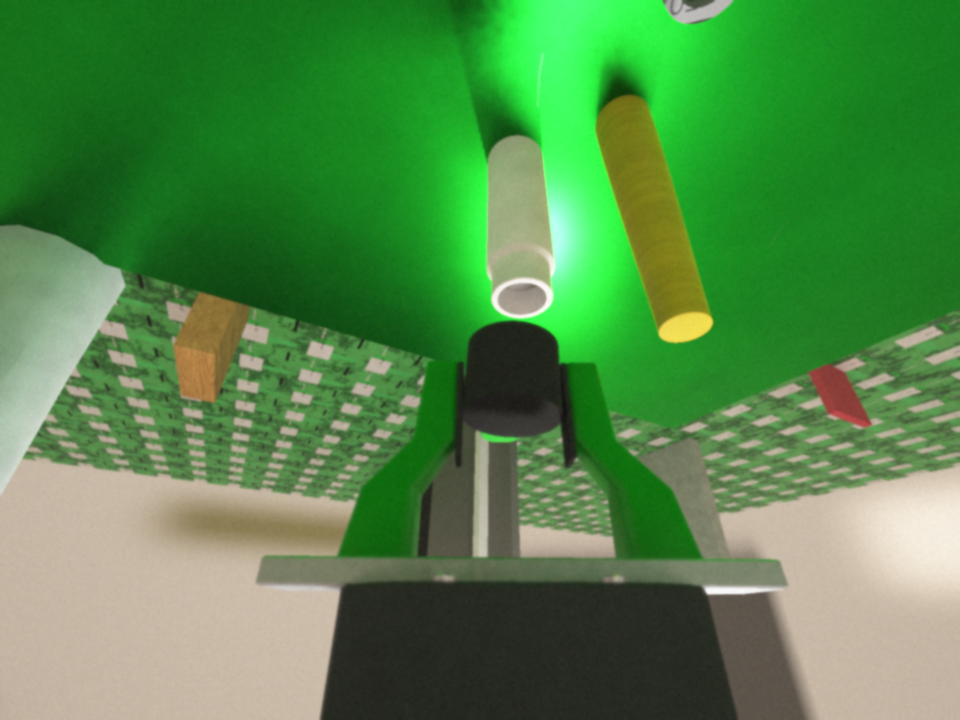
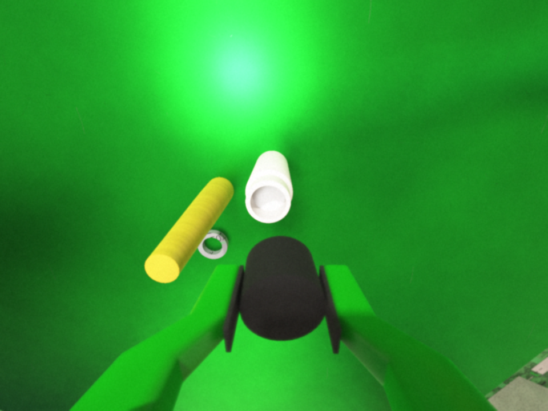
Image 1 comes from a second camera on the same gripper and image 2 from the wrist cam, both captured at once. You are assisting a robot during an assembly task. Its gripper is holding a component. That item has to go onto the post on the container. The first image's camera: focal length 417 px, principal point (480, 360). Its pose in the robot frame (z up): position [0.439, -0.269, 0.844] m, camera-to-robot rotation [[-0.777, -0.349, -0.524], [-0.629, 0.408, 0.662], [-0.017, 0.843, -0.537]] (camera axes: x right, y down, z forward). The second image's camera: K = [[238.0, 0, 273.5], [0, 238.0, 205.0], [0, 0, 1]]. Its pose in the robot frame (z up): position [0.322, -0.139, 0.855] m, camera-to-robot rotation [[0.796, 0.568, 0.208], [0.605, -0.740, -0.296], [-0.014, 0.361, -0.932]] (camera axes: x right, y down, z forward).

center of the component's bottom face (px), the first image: (512, 348)
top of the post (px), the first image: (522, 299)
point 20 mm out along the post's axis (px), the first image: (524, 340)
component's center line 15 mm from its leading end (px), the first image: (512, 388)
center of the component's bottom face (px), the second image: (279, 265)
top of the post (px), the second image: (268, 202)
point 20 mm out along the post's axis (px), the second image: (266, 217)
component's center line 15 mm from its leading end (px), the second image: (281, 289)
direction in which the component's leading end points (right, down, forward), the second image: [-0.03, -0.37, 0.93]
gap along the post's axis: 34.6 mm
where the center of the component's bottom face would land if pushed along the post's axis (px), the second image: (279, 229)
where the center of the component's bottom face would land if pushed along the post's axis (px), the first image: (510, 270)
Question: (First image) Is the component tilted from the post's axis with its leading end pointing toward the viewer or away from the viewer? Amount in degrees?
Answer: 1 degree away
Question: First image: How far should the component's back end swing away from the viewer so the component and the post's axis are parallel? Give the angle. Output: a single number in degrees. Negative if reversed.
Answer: +1
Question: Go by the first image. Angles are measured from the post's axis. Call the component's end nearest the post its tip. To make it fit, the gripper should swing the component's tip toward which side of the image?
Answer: Left
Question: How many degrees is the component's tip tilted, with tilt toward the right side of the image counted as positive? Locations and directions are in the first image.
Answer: 2°
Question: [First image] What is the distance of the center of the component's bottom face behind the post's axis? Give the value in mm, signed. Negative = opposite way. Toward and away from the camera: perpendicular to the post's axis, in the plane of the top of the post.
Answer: -16.6
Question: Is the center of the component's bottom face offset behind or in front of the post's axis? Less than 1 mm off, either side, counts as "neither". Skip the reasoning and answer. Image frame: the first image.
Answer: in front
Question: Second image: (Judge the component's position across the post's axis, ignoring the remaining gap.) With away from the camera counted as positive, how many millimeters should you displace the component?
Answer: -15.7 mm
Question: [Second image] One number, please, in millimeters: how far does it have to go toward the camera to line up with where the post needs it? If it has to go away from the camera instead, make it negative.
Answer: +15.7 mm
